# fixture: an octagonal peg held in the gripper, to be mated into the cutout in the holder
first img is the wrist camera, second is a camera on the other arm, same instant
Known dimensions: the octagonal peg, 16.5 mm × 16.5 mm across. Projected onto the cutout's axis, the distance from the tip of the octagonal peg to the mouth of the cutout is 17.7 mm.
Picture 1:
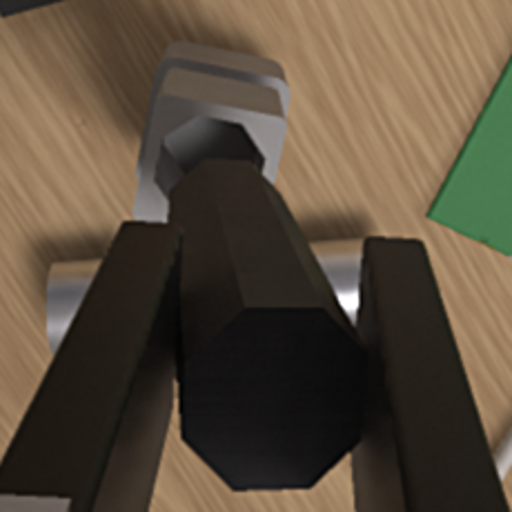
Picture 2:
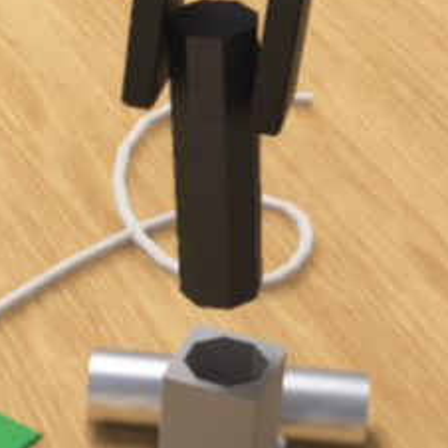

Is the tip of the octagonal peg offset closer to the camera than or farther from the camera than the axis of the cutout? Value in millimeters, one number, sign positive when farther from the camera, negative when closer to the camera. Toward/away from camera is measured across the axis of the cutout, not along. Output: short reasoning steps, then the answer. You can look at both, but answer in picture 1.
Picture 1: leading end at [223, 214], cutout at [209, 169]
Picture 2: leading end at [221, 286], cutout at [226, 361]
Let g be the gap along the axis, d the offset away from picture 1's camera, and s the offset to the right in picture 1
s ≈ 2.6 mm
In picture 1 it looks 6.4 mm out along the axis: 0.26 g + 0.96 d - 0.03 s = 6.4
In picture 2 it looks 15.7 mm out along the axis: 0.81 g + 0.58 d + 0.08 s = 15.7
Solving: g = 17.7 mm, d = 1.9 mm
Answer: 1.9
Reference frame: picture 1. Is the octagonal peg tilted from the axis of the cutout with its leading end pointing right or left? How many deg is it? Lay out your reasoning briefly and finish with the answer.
Leading end at [223, 214]
50 mm back along its center line: [262, 345]
If it were straight, that would be at [218, 371]
The difference has a component of 42.2 px right
At about 10.17 px/mm, that's 42.2 / 10.17 = 4.1 mm
Its tail end leans asin(4.1 / 50) = 5° that way, so its leading end points left
Answer: 5° left
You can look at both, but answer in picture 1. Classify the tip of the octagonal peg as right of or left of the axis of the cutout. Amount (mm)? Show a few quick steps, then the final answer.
Leading end at [223, 214], cutout at [209, 169]
Gap along the axis ≈ 17.7 mm
Pushed straight in, it lands at [225, 181]
Its miss has a component of 16.0 px right
Scale that way ≈ 6.1 px/mm
Offset = 16.0 / 6.1 = 2.6 mm
Answer: 2.6 mm right
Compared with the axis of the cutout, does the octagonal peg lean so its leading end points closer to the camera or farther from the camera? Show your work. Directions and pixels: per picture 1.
If it were straight, the octagonal peg would be seen about 18° from end-on
It's seen about 15° from end-on
Its tail end leans 18 - 15 = 3° closer to the camera, so its leading end points farther from the camera
Answer: farther
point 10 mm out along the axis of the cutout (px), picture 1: [208, 186]
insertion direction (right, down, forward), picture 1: [-0.10, -0.14, 0.99]
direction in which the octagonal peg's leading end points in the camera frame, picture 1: [-0.18, -0.09, 0.98]
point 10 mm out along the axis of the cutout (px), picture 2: [229, 323]
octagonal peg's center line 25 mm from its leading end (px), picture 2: [218, 185]
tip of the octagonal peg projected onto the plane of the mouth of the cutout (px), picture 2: [215, 354]
